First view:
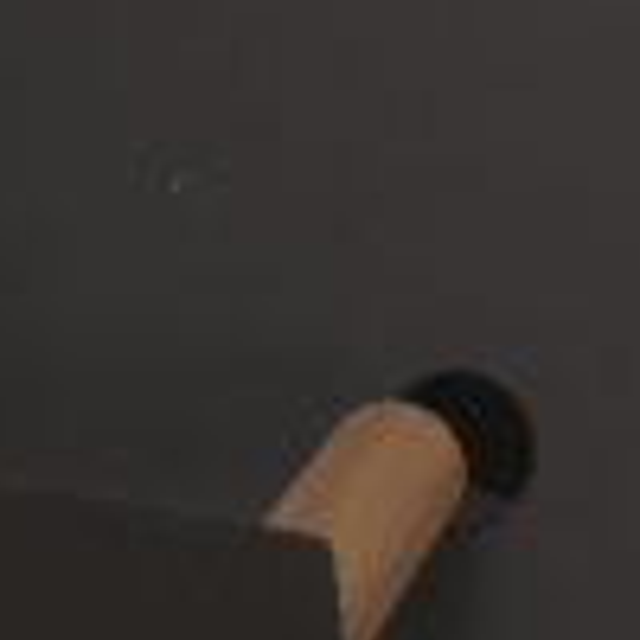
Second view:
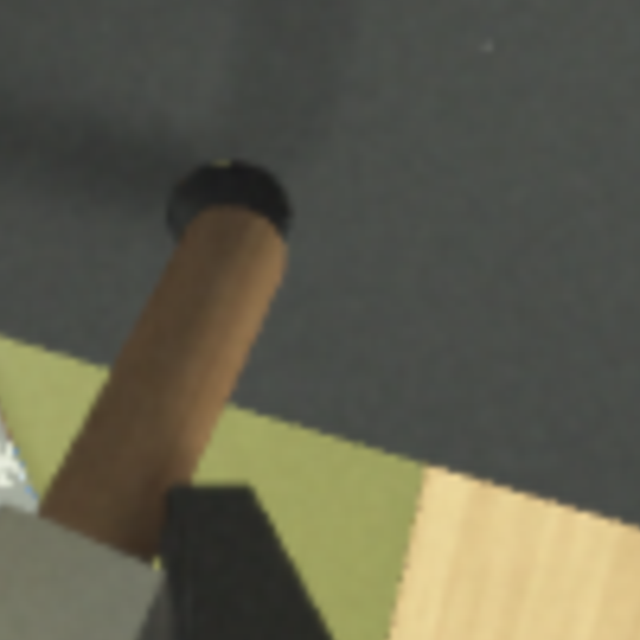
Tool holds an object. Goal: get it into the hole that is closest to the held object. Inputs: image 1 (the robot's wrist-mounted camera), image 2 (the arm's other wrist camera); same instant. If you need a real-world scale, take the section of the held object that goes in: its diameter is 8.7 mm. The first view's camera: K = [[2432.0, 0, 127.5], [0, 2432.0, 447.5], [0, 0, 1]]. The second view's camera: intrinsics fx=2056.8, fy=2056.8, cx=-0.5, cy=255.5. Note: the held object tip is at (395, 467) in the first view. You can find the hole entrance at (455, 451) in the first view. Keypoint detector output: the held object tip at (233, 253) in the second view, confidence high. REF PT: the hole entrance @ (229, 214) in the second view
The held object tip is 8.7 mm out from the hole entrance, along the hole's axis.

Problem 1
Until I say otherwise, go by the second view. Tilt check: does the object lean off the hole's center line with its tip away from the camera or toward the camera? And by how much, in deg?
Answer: 2° away
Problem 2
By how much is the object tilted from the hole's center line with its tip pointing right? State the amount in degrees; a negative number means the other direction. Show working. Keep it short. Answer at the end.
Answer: Tip at (233, 253)
30 mm back along its center line: (132, 461)
If it were straight, that would be at (245, 480)
The difference has a component of 112.2 px left
At about 14.37 px/mm, that's 112.2 / 14.37 = 7.8 mm
Its rear end leans asin(7.8 / 30) = 15° that way, so its tip points right
Final answer: 15
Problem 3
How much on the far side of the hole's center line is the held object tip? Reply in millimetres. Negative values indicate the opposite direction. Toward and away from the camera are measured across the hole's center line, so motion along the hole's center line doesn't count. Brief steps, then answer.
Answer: The second view: tip at (233, 253), hole at (229, 214)
The first view: tip at (395, 467), hole at (455, 451)
Let g be the gap along the axis, d the offset away from the second view's camera, and s the offset to the right in the second view
s ≈ 0.2 mm
In the second view it looks 3.2 mm out along the axis: 0.51 g + 0.86 d = 3.2
In the first view it looks 3.7 mm out along the axis: 0.27 g - 0.95 d - 0.14 s = 3.7
Solving: g = 8.7 mm, d = -1.4 mm
Final answer: -1.4
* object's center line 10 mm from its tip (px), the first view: (353, 529)
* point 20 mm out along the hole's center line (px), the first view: (365, 485)
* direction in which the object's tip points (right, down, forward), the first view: [0.34, -0.35, 0.87]
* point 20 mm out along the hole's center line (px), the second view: (235, 346)
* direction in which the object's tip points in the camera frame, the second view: [0.33, -0.49, 0.81]
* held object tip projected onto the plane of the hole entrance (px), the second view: (230, 199)
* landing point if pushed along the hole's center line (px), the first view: (432, 453)
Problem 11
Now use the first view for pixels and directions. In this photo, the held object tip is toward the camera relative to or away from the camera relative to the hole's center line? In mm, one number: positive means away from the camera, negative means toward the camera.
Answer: 1.4
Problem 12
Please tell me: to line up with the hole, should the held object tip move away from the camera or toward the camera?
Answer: toward
